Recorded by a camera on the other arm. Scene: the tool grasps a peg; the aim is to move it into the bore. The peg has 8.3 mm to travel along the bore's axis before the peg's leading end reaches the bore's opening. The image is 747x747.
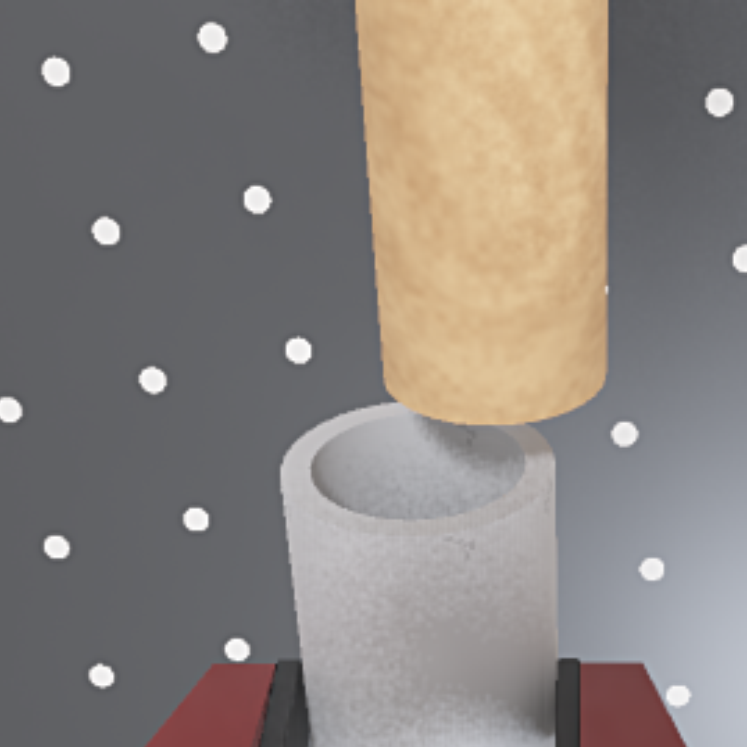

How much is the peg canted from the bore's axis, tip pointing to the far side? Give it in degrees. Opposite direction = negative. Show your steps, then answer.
Tip at (495, 372)
20 mm back along its center line: (484, 85)
If it were straight, that would be at (484, 85)
The difference has a component of 0.0 px to the far side
At about 5.19 px/mm, that's 0.0 / 5.19 = 0.0 mm
Its rear end leans asin(0.0 / 20) = 0° that way
=> 0
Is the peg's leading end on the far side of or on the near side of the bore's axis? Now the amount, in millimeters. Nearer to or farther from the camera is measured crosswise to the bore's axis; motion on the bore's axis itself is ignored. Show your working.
Tip at (495, 372), bore at (418, 464)
Gap along the axis ≈ 8.3 mm
Pushed straight in, it lands at (499, 475)
Its miss has a component of 15.0 px to the near side
Scale that way ≈ 6.85 px/mm
Offset = 15.0 / 6.85 = 2.2 mm
=> 2.2 mm to the near side
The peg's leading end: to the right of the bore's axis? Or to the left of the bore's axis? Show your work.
Tip at (495, 372), bore at (418, 464)
Gap along the axis ≈ 8.3 mm
Pushed straight in, it lands at (499, 475)
Its miss has a component of 79.9 px right
Scale that way ≈ 13.8 px/mm
Offset = 79.9 / 13.8 = 5.8 mm
=> Right
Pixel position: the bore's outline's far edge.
(417, 413)
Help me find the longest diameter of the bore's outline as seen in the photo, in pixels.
215
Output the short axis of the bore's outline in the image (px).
106
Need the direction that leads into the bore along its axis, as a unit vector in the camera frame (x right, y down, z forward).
[0.00, 0.81, 0.59]
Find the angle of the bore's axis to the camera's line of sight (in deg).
61
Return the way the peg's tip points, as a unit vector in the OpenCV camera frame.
[0.00, 0.81, 0.59]
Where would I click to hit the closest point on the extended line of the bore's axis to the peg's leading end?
(411, 361)
